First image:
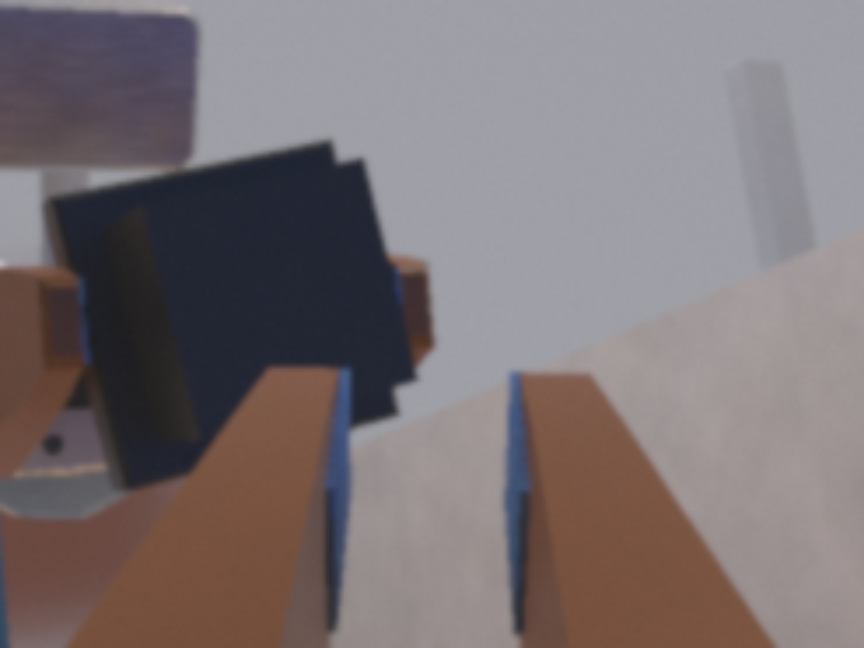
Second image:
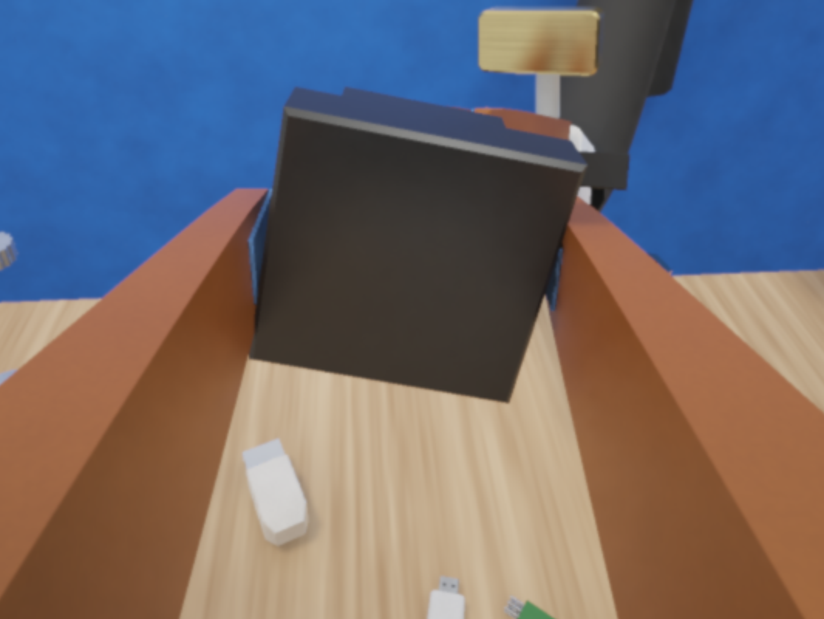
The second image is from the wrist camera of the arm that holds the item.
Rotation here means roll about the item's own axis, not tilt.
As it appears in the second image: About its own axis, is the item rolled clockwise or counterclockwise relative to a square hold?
Clockwise
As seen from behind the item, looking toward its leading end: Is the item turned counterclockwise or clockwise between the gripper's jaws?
Clockwise
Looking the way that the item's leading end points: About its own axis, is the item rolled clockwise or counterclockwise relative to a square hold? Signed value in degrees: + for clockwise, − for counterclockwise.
11
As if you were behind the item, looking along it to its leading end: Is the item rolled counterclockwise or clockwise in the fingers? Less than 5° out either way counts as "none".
Clockwise
